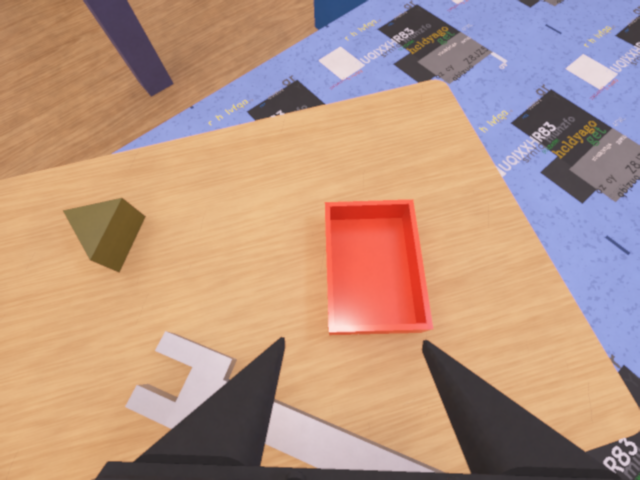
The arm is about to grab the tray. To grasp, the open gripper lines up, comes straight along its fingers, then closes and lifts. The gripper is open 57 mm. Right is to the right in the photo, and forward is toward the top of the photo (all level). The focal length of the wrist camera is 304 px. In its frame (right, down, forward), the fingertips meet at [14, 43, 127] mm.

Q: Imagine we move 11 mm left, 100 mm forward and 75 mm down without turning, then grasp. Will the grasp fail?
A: Yes.
